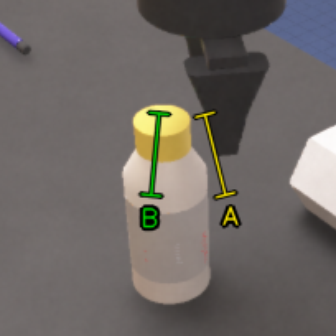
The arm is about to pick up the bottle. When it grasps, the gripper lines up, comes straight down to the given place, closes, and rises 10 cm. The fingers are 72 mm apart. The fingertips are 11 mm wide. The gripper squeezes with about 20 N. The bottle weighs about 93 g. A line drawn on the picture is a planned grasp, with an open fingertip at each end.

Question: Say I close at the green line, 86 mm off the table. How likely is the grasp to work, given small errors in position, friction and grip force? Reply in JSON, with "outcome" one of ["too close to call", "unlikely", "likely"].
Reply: {"outcome": "likely"}
